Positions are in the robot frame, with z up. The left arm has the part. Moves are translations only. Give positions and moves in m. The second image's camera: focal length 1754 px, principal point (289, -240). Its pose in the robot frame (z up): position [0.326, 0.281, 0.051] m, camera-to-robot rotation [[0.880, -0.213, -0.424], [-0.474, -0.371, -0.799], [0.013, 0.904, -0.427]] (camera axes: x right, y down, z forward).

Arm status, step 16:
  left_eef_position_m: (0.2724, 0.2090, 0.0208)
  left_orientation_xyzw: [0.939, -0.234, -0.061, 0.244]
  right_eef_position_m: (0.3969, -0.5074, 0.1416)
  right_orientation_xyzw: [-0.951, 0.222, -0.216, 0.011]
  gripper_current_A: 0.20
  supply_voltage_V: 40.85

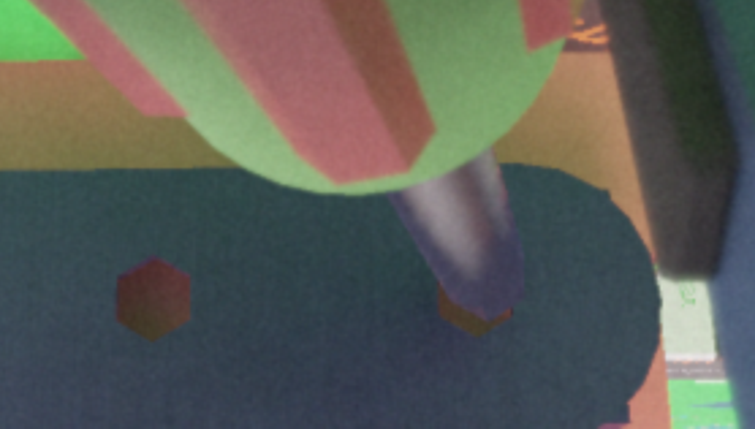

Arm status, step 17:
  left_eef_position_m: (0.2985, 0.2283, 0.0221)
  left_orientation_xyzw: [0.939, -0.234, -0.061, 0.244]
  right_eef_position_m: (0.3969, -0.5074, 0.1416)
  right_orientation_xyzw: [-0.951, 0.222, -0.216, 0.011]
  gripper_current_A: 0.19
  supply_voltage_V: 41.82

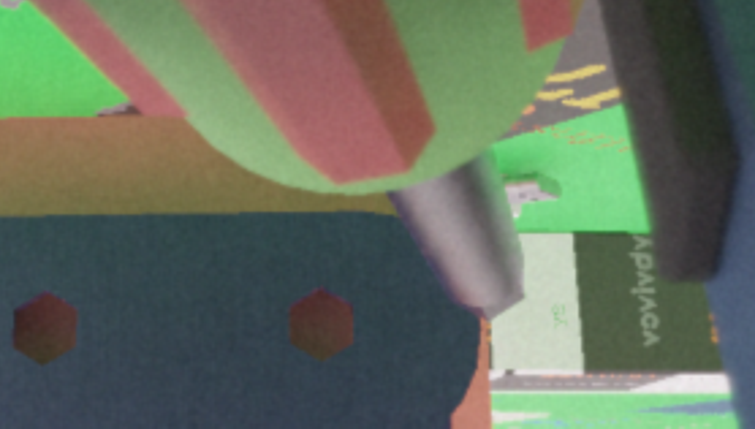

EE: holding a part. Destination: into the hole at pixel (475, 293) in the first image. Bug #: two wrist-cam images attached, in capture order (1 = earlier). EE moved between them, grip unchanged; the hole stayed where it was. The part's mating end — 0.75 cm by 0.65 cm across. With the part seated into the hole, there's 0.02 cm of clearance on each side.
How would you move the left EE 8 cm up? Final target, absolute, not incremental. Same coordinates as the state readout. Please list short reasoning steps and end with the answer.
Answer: Now at (0.2985, 0.2283, 0.0221)
Move by (0.0000, 0.0000, 0.0800)
x: 0.2985 + 0.0000 = 0.2985
y: 0.2283 + 0.0000 = 0.2283
z: 0.0221 + 0.0800 = 0.1021
So: (0.2985, 0.2283, 0.1021)
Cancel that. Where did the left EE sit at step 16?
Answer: (0.2724, 0.2090, 0.0208)
